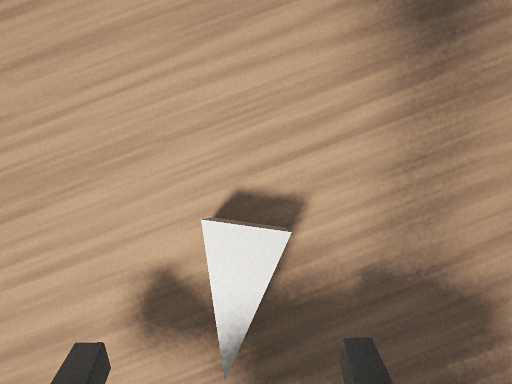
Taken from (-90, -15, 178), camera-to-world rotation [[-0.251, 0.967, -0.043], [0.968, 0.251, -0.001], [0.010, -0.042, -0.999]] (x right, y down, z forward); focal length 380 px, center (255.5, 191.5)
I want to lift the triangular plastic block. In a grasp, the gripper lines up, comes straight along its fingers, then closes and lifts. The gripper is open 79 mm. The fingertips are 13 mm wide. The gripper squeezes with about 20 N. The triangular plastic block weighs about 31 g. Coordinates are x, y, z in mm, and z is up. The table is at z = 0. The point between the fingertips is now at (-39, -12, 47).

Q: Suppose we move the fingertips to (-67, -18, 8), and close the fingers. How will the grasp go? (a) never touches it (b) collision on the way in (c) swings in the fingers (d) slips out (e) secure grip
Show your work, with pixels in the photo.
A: Open fingertips: (145, 257) and (323, 255)
Their height above the table: 8 mm
Way in: clear.
The fingers overlap it by 36 mm from their tips.
Width at the pads: 27 mm
Once gripped, the pads press on it about 15° from head-on.
Weight: about 31 g
Center of mass: (240, 269)
The pads can hold that.
Answer: e

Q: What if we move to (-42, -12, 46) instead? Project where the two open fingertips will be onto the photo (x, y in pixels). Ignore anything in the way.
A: (110, 347) and (342, 343)

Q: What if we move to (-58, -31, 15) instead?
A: (105, 273) and (291, 270)

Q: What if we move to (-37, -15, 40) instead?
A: (106, 352) and (327, 348)
